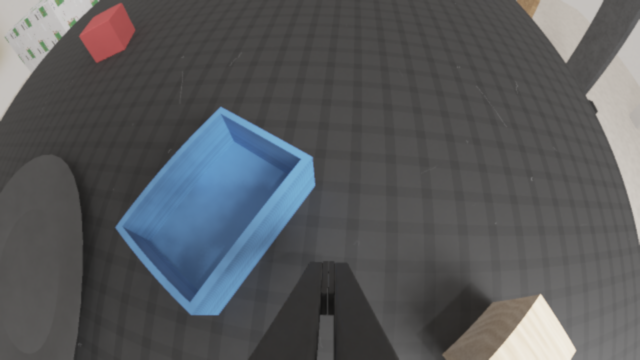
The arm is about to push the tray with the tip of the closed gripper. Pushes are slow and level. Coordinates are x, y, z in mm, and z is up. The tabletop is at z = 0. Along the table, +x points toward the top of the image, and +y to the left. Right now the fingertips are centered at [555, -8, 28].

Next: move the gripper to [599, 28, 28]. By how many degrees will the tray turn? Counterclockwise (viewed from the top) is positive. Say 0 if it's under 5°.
20

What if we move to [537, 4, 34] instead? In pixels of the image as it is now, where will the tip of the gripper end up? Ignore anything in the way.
[301, 309]
